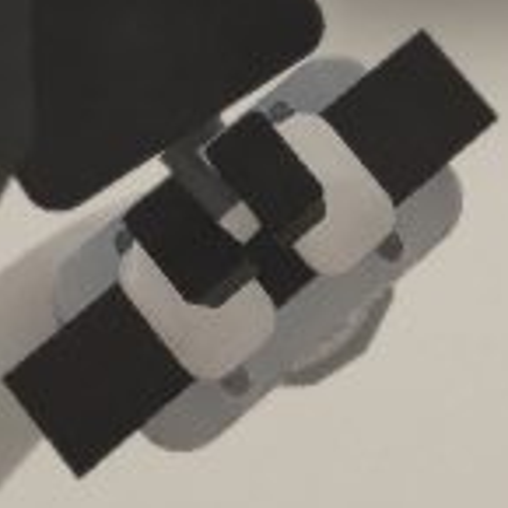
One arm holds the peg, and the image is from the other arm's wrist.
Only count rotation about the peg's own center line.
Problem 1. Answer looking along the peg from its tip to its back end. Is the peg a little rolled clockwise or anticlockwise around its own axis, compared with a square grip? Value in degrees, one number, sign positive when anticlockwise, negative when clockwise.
+4
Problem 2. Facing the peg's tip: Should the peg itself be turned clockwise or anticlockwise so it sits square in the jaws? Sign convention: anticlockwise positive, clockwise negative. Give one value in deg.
-4
